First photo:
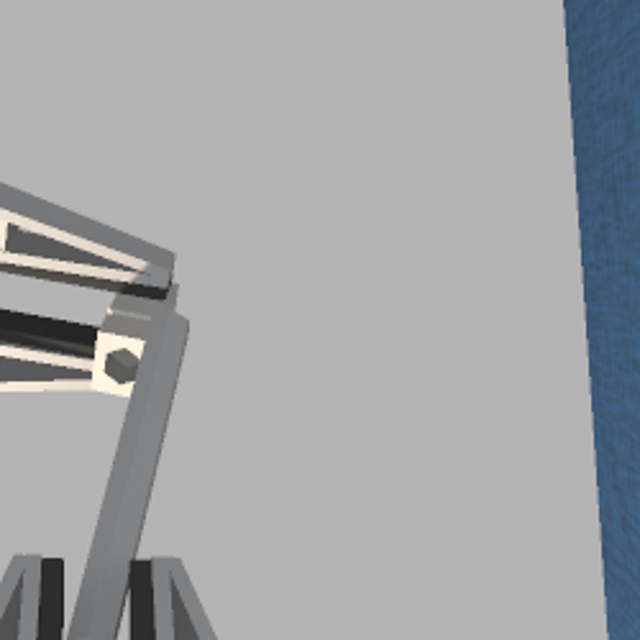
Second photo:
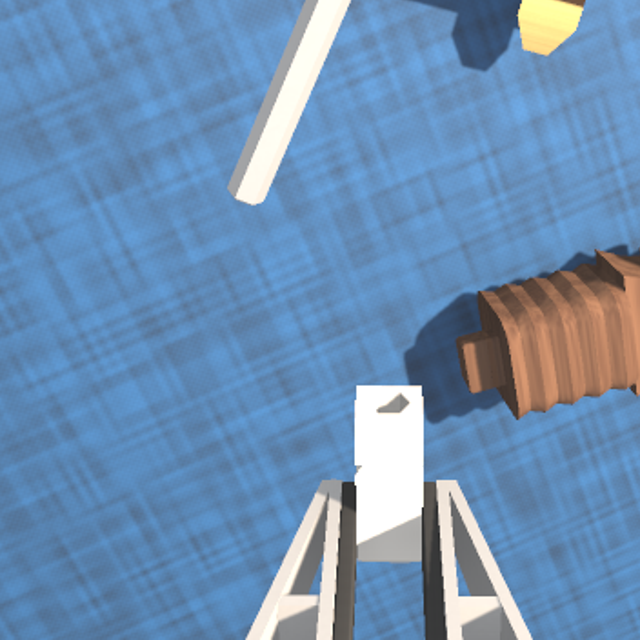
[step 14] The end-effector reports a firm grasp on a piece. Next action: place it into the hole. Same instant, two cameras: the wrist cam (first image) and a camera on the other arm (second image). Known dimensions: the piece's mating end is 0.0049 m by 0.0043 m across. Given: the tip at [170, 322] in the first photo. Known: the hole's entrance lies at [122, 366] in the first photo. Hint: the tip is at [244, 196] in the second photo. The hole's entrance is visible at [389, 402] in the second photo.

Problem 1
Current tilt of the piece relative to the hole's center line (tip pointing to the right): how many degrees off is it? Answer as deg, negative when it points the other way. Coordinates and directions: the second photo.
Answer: -24
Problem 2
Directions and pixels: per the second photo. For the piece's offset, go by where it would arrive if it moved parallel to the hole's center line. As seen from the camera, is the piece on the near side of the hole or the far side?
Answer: far
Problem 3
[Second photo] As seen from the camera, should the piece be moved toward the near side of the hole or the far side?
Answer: near
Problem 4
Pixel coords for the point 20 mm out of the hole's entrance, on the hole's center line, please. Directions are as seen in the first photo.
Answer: [94, 431]
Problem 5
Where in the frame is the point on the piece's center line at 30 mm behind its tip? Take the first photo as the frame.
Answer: [117, 537]
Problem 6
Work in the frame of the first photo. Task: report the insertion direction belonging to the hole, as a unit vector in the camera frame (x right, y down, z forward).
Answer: [0.23, -0.27, 0.94]
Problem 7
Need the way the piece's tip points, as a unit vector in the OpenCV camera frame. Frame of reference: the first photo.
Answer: [0.24, -0.63, 0.74]
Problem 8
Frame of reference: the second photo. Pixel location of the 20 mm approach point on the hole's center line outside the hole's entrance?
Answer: [389, 263]
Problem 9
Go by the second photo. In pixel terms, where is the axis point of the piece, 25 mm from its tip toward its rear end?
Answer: [320, 18]
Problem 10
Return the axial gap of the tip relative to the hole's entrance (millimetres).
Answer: 25.5 mm
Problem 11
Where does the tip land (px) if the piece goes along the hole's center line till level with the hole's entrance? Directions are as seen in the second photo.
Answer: [254, 370]
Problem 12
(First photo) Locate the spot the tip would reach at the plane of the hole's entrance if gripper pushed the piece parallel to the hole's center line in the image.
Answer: [199, 249]
